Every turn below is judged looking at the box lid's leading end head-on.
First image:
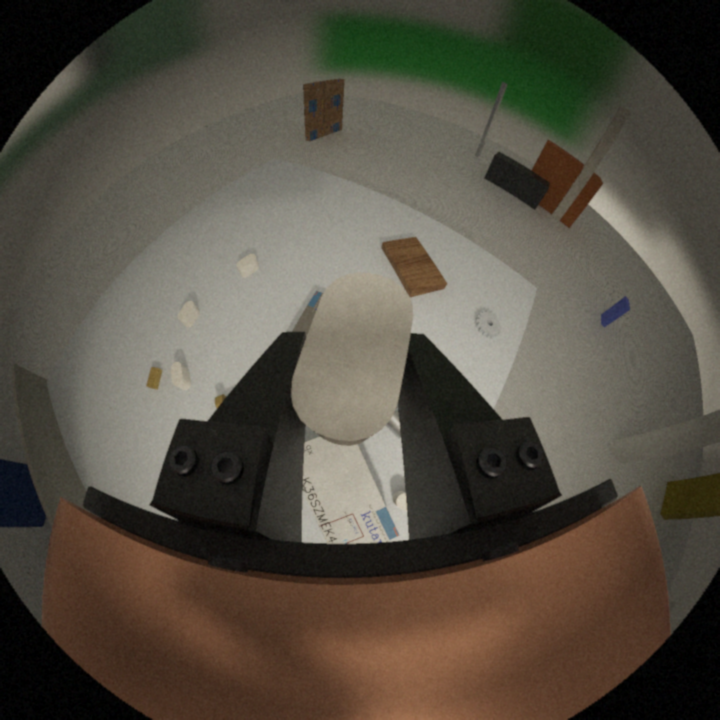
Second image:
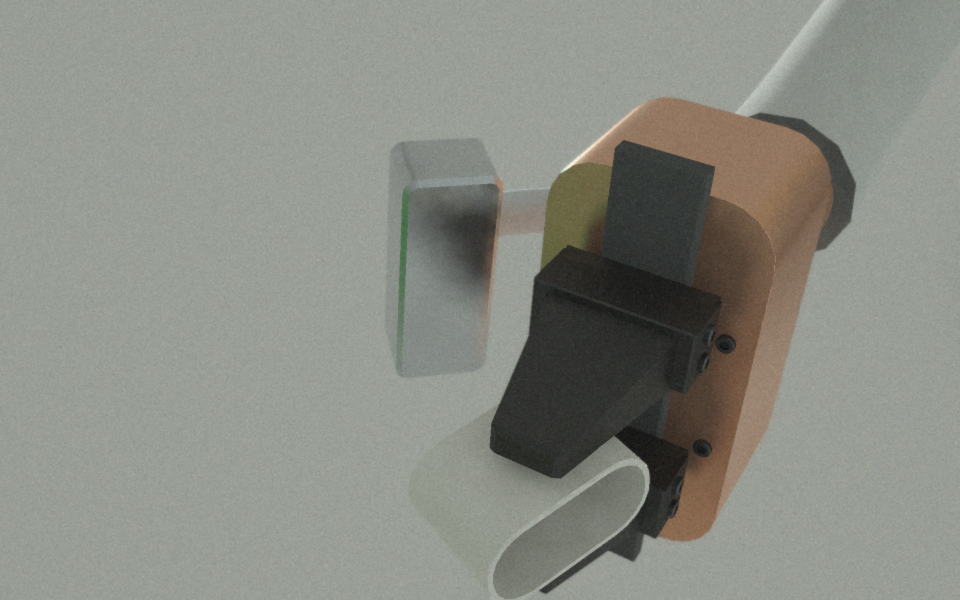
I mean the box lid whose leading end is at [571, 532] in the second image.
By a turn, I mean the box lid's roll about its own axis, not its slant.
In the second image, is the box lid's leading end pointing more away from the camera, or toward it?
toward
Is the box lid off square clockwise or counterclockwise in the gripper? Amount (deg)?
14° counterclockwise
